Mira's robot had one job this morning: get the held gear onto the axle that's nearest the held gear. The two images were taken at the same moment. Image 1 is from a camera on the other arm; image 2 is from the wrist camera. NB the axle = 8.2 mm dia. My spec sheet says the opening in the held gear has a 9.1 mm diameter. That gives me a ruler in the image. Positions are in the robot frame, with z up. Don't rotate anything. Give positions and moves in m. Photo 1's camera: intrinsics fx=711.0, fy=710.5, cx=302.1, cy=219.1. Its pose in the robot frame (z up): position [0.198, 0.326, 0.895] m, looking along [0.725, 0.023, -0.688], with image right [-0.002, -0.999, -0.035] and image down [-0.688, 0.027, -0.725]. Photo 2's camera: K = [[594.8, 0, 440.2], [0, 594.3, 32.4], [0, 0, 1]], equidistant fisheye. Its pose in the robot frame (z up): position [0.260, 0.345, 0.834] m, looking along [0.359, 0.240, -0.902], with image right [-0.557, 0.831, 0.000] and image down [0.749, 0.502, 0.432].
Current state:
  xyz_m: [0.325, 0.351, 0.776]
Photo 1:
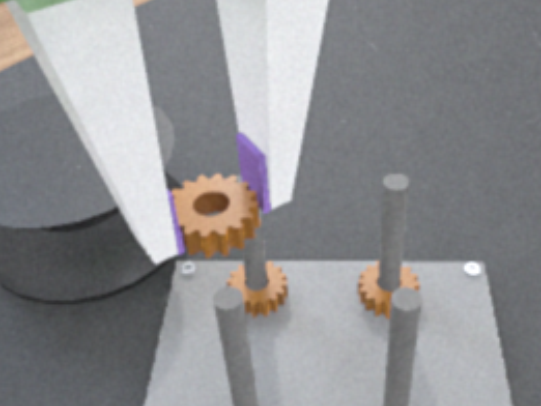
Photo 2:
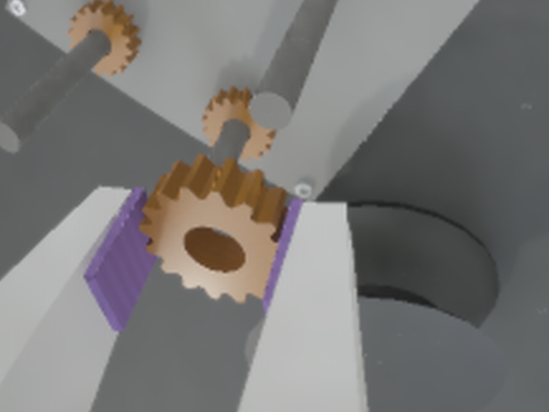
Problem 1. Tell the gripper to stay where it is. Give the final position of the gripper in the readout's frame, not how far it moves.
[0.325, 0.351, 0.776]
